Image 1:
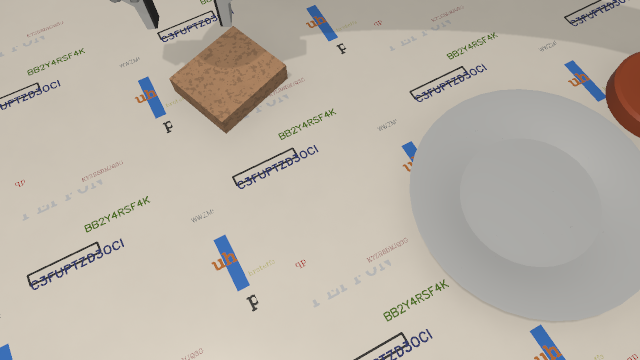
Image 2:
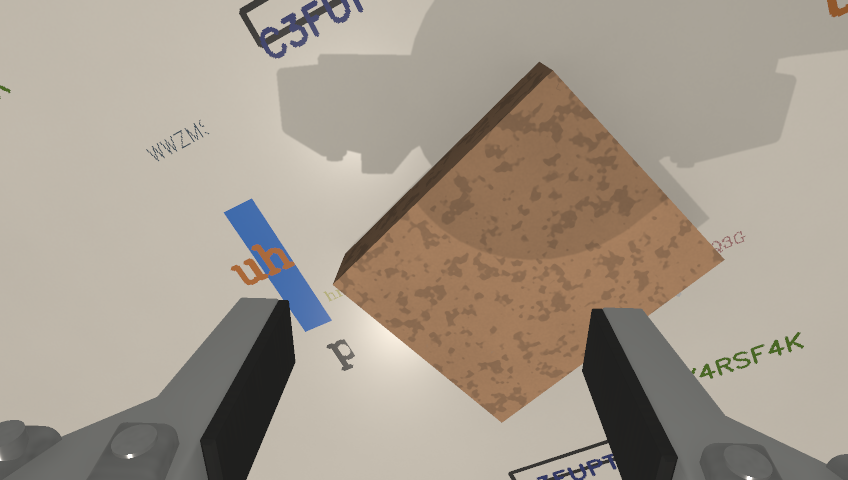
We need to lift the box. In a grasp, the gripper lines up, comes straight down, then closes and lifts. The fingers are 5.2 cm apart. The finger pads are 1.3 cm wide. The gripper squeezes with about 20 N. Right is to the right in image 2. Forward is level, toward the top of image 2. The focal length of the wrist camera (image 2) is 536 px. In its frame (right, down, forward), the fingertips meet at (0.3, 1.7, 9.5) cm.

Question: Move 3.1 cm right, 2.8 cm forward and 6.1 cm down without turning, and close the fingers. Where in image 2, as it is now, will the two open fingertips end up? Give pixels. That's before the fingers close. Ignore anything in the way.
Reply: (463, 111) and (666, 114)

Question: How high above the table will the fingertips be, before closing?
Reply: 1.1 cm

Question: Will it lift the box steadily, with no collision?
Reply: No.

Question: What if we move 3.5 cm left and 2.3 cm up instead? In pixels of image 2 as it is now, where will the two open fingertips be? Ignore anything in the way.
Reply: (11, 414) and (374, 427)

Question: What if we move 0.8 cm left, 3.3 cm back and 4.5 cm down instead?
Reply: (318, 338) and (503, 344)

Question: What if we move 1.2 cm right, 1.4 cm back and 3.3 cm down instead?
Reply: (383, 304) and (596, 310)

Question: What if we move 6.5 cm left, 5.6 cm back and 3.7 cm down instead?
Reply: (124, 418) and (303, 424)

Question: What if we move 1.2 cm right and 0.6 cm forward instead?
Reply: (355, 300) and (659, 309)

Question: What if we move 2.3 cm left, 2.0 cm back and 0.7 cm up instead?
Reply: (169, 439) and (453, 449)

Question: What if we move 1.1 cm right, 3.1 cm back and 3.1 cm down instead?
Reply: (380, 367) and (586, 374)

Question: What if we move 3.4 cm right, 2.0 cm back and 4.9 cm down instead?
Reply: (467, 296) and (658, 302)
